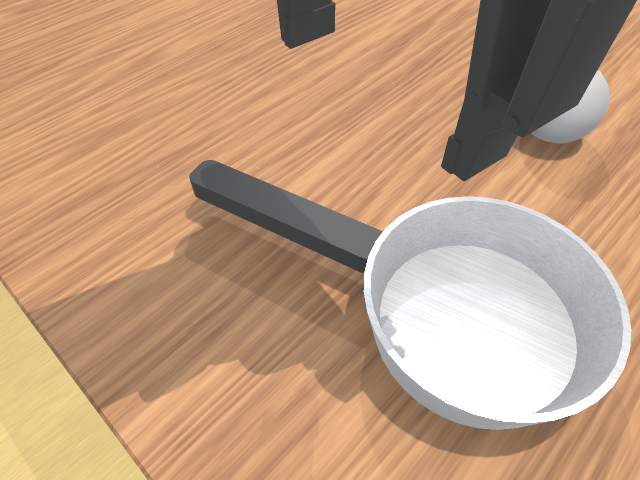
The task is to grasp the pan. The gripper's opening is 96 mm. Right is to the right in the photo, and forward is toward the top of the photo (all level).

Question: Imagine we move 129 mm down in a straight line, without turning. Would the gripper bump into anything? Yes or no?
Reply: Yes
